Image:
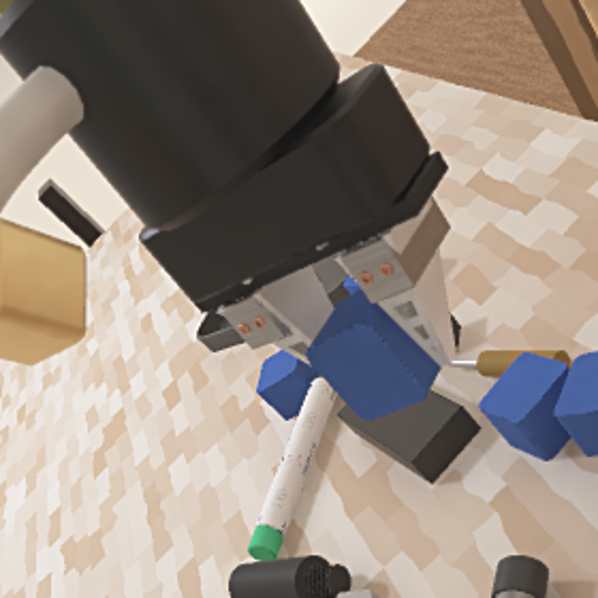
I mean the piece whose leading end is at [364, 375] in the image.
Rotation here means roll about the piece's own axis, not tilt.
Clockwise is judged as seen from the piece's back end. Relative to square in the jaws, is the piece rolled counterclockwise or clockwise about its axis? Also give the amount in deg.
Clockwise, 5.1°

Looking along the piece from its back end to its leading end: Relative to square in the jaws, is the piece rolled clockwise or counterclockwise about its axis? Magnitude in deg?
Clockwise, 5.1°
